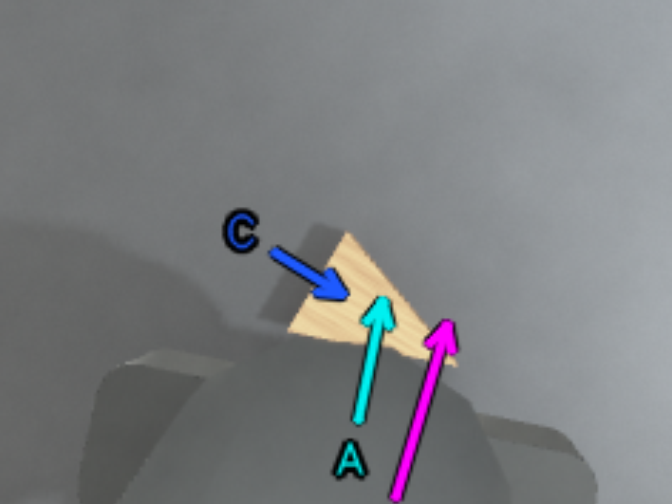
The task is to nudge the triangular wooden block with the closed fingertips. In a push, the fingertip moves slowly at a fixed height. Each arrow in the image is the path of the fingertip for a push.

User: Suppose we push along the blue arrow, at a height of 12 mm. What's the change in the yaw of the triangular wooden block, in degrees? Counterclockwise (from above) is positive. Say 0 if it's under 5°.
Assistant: 0

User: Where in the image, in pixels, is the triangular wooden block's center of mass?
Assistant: (365, 307)

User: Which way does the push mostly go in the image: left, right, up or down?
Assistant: right

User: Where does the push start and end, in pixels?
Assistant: From (274, 252) to (342, 294)
